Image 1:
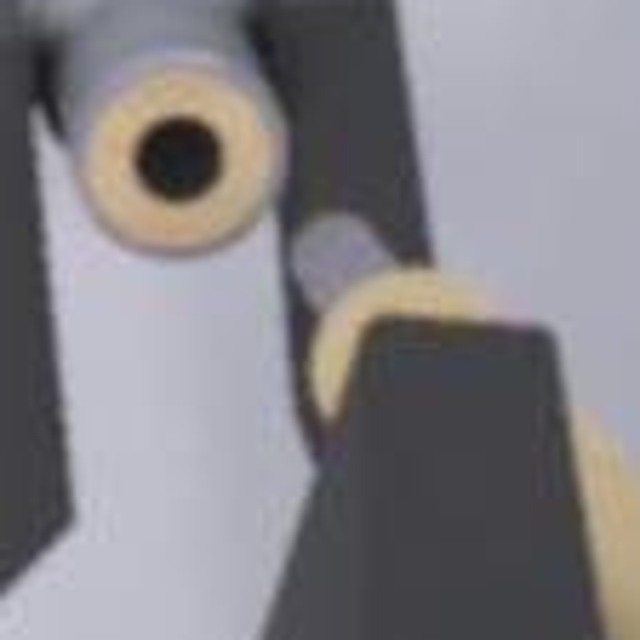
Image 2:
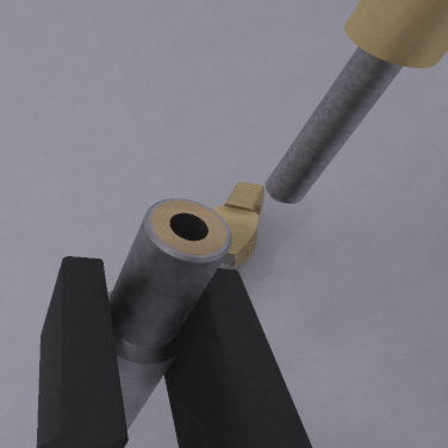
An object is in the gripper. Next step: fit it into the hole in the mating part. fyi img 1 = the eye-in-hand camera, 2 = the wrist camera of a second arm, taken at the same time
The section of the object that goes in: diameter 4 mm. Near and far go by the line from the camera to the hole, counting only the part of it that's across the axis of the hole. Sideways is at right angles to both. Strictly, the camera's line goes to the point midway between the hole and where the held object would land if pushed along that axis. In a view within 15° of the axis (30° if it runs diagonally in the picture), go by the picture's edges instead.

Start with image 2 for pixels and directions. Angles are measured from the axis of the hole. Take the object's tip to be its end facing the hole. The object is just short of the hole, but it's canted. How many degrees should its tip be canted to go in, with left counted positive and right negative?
-3°
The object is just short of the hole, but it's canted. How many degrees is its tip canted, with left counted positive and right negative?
+3°
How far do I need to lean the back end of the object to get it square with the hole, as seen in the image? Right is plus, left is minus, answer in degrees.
-3°
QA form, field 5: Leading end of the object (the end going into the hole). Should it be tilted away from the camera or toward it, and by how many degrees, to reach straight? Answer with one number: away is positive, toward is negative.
2°
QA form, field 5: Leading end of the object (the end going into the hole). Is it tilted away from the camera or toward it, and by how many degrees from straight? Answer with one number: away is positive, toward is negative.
-2°
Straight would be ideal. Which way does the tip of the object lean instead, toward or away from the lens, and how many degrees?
Toward the lens, 2°
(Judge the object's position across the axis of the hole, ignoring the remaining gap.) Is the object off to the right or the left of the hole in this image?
The right
